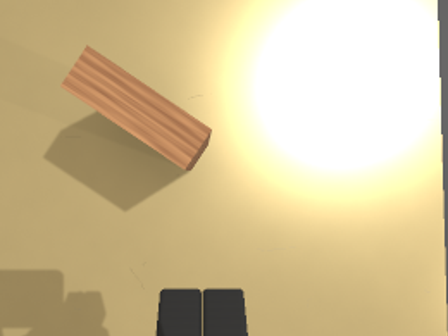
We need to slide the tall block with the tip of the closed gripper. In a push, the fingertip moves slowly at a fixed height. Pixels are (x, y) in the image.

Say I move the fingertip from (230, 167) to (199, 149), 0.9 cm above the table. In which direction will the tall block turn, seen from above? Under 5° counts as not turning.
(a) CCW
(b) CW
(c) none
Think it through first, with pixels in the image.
In the image, it goes mostly left.
The center of mass is at (151, 122). Projected to the push's height, it's at (159, 131).
The push's line passes through the center of mass.
Pushing left, through the center of mass, slides it with almost no turn.
Answer: c
